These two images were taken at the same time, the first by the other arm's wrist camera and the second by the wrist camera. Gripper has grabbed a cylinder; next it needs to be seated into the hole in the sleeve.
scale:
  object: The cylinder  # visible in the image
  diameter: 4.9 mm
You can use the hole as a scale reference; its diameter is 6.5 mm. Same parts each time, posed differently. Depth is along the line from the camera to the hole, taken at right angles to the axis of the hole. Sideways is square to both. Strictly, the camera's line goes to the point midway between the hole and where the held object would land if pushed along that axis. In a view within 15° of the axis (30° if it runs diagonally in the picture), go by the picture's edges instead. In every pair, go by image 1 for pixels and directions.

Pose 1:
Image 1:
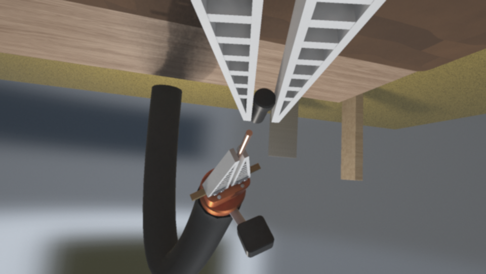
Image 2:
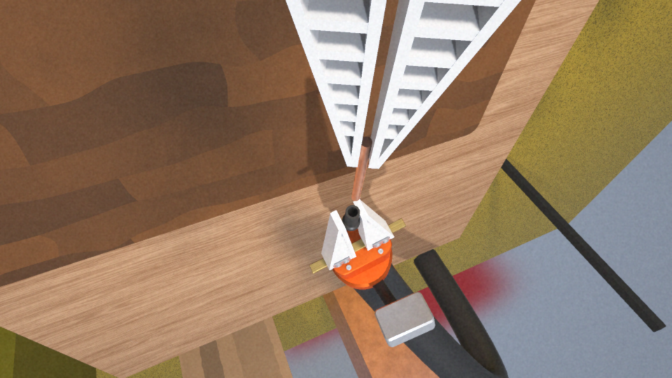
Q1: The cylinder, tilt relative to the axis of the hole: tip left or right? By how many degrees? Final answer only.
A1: 0 degrees
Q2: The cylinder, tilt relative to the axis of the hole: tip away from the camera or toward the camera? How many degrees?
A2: 0 degrees
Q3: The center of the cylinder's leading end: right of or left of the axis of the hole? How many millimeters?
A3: 0.0 mm
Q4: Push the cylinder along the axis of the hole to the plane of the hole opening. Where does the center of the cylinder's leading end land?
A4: [256, 116]

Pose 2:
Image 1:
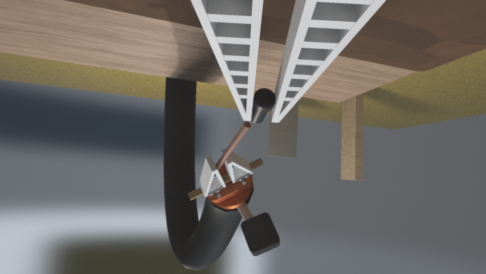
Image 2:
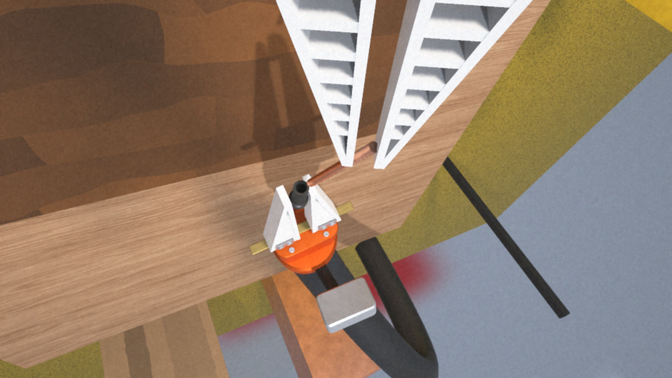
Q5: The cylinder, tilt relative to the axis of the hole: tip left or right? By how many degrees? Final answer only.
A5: right, 8 degrees
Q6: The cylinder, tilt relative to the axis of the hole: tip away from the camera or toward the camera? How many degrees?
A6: away, 16 degrees
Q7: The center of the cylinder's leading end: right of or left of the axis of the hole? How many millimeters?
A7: left, 3.3 mm
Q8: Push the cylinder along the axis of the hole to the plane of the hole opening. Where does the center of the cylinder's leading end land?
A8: [249, 118]

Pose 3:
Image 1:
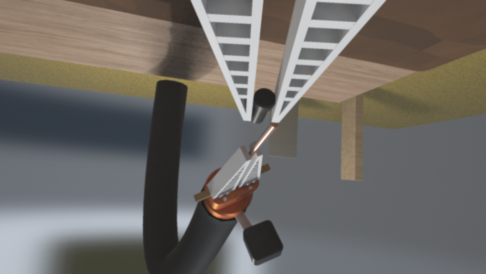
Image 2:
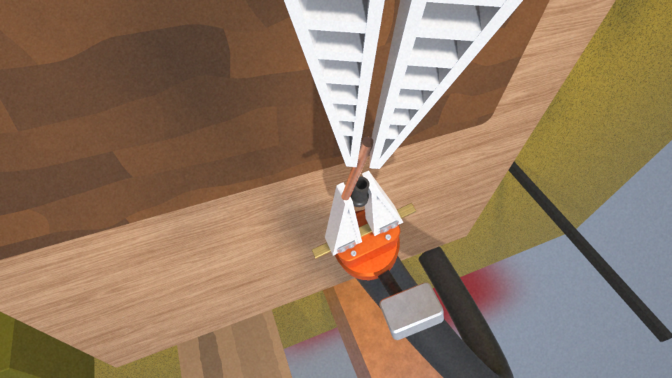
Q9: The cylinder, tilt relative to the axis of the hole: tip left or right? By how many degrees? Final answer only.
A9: right, 4 degrees
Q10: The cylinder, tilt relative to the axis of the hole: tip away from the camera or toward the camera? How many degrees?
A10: away, 4 degrees
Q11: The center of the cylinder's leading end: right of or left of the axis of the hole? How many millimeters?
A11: right, 12.0 mm
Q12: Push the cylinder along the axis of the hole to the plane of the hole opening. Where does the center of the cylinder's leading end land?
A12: [274, 123]

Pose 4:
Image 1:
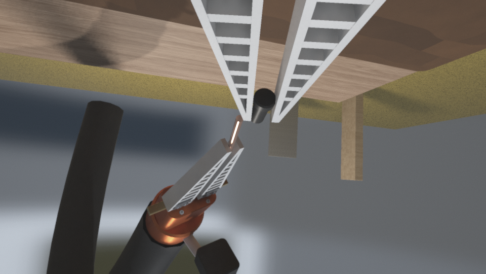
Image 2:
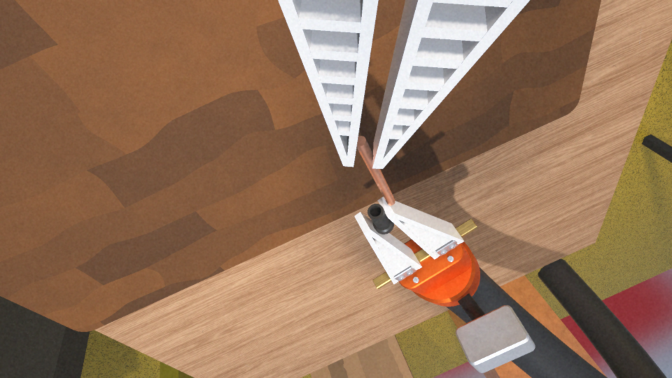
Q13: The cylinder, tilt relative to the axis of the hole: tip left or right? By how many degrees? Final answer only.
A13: 0 degrees
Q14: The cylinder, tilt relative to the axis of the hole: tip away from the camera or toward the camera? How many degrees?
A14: 0 degrees
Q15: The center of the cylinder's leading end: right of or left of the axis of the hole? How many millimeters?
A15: left, 9.4 mm
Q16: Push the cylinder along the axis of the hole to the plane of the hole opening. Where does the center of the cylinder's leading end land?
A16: [240, 116]

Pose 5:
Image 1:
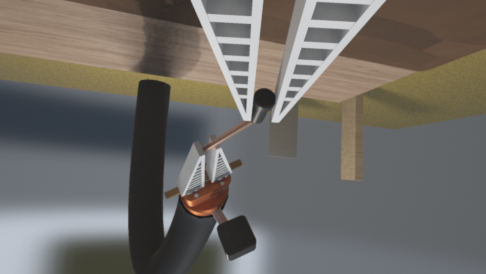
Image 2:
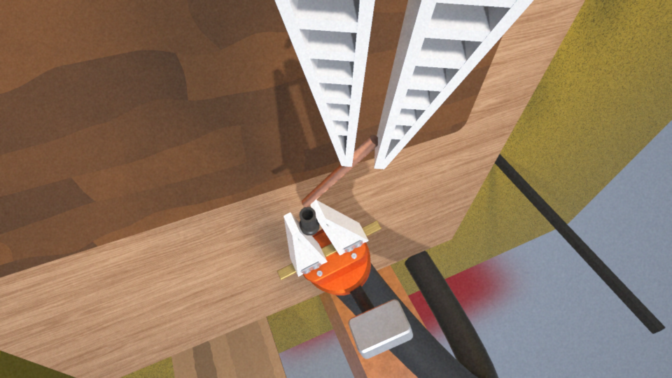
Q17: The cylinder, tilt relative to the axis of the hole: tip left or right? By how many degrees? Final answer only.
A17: right, 26 degrees
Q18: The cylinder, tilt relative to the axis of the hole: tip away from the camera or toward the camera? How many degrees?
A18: away, 17 degrees
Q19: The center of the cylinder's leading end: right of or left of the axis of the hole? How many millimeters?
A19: left, 1.7 mm
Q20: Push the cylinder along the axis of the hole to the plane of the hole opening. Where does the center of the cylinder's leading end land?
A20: [255, 112]
